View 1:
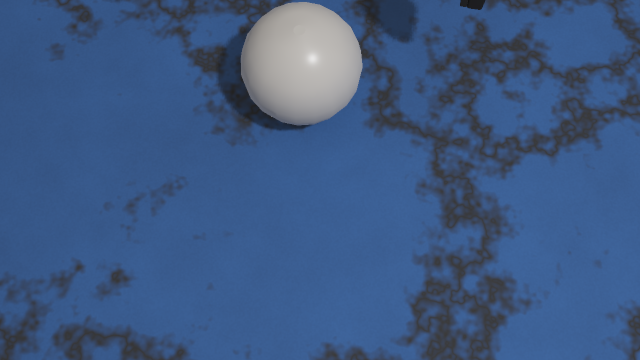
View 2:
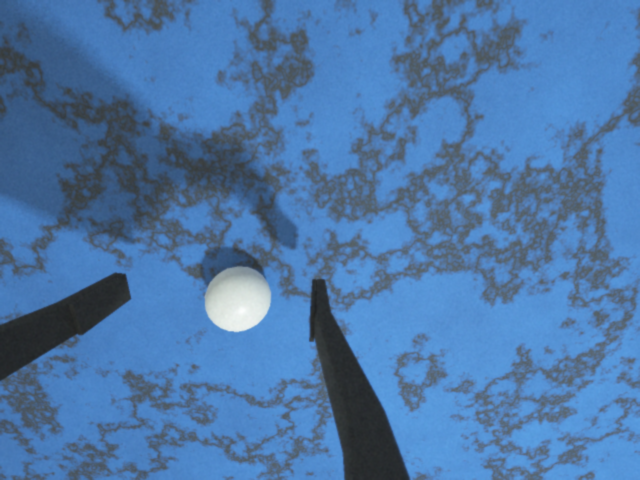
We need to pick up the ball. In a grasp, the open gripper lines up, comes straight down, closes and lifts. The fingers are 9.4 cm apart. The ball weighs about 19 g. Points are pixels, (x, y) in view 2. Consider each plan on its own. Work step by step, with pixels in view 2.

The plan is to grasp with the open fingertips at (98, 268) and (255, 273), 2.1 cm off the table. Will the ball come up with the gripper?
Way in: a finger hits the ball at (252, 291).
Answer: No.

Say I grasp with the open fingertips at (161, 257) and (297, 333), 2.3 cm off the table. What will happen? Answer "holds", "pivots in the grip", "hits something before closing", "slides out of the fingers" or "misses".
Way in: clear.
The fingers overlap it by 1.6 cm from their tips.
Width at the pads: 3.8 cm
Once gripped, the pads press on it about 10° from head-on.
Weight: about 19 g
Center of mass: (239, 298), 0.1 cm horizontally from the middle of where it's gripped
The pads can hold that.
Answer: holds

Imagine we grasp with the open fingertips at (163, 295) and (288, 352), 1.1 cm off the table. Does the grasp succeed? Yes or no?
Way in: clear.
Between the pads: nothing. They close 0.2 cm to the side of it.
Answer: No

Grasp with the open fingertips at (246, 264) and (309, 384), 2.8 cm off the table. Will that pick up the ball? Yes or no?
Way in: clear.
The fingers overlap it by 0.8 cm from their tips.
They only catch its edge, so the first finger pushes it aside.
Answer: No

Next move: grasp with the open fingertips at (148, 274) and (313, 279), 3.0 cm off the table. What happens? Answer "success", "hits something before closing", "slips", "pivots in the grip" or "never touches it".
Way in: clear.
The fingers overlap it by 0.5 cm from their tips.
They meet a corner or a slope.
That's too steep for friction to hold.
Answer: slips

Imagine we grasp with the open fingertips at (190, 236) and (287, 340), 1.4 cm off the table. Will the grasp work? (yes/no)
Way in: clear.
The fingers overlap it by 2.5 cm from their tips.
Width at the pads: 3.9 cm
Once gripped, the pads press on it head-on.
Weight: about 19 g
Center of mass: (239, 298), 0.1 cm horizontally from the middle of where it's gripped
The pads can hold that.
Answer: yes

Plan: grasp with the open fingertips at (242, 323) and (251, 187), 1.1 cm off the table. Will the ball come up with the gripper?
Way in: clear.
The fingers overlap it by 2.8 cm from their tips.
Width at the pads: 3.9 cm
Once gripped, the pads press on it head-on.
Weight: about 19 g
Center of mass: (239, 298), 0.1 cm horizontally from the middle of where it's gripped
The pads can hold that.
Answer: Yes.

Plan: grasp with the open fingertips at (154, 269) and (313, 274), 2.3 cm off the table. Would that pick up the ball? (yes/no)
Way in: clear.
The fingers overlap it by 1.1 cm from their tips.
They meet a corner or a slope.
That's too steep for friction to hold.
Answer: no
